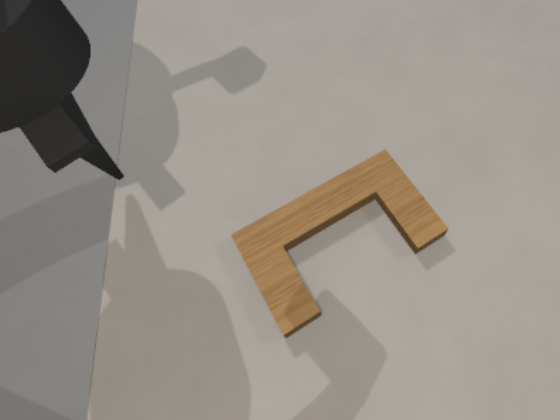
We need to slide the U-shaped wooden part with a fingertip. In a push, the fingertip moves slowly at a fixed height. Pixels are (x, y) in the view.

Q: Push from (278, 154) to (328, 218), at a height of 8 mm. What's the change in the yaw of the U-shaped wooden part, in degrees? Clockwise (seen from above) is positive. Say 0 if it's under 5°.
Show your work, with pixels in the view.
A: In the view, it goes mostly down.
The center of mass is at (334, 225).
The push's line passes through the center of mass.
Pushing down, through the center of mass, slides it with almost no turn.
Answer: 0
